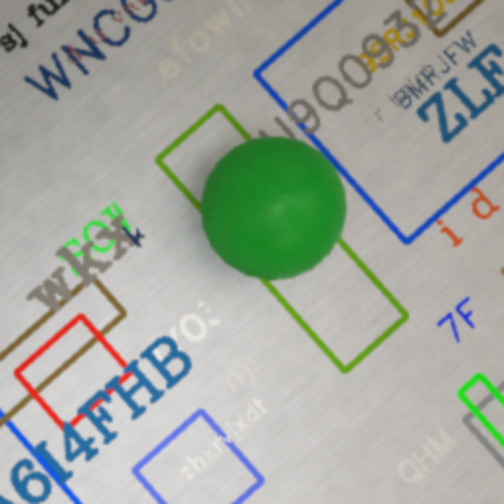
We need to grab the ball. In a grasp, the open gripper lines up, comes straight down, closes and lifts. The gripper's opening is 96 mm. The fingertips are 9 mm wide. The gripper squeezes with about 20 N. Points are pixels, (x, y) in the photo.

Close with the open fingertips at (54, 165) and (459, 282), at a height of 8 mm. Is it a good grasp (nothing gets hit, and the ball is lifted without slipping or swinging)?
Yes
